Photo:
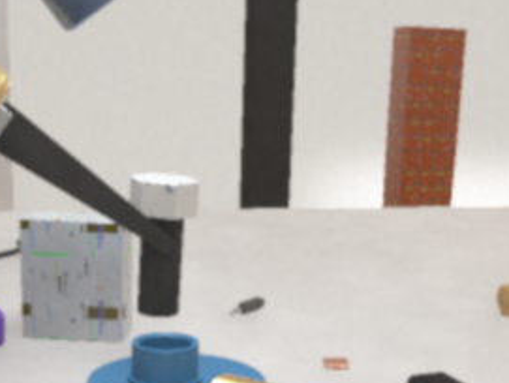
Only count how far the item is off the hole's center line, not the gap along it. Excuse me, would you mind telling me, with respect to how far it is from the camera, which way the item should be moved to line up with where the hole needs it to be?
Nearer the camera
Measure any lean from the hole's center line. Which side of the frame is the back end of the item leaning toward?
Right
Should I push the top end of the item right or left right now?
Left
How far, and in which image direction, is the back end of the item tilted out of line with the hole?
2° to the right
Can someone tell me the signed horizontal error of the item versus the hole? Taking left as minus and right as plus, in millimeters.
-4.6 mm
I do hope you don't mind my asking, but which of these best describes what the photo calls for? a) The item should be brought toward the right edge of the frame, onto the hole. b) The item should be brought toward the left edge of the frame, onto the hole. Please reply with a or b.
a
